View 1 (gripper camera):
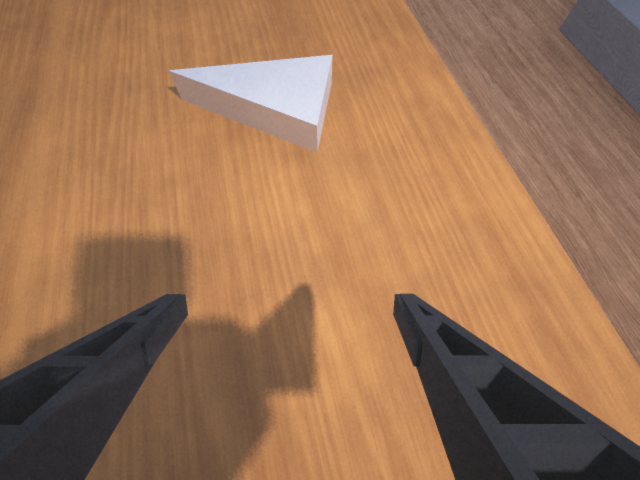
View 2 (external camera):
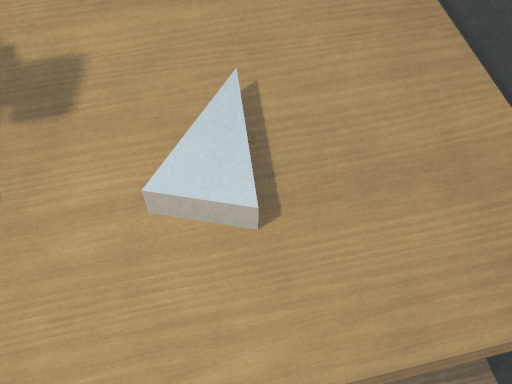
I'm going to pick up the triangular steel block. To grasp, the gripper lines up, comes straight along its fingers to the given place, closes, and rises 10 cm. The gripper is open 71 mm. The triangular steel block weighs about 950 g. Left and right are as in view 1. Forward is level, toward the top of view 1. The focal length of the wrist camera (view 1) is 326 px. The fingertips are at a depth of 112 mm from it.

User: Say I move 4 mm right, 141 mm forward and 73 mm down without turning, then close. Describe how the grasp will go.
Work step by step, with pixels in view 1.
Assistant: Open fingertips: (262, 141) and (359, 141)
Their height above the table: 9 mm
Way in: clear.
The fingers overlap it by 8 mm from their tips.
They meet a corner or a slope.
That's too steep for friction to hold.
Answer: It slips out as the fingers close.

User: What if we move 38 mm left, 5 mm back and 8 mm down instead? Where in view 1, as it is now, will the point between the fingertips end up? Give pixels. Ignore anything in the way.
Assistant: (186, 323)

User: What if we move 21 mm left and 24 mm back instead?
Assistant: (221, 380)

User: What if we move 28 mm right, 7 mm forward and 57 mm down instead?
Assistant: (354, 320)

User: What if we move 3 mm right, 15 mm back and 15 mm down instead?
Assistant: (300, 355)
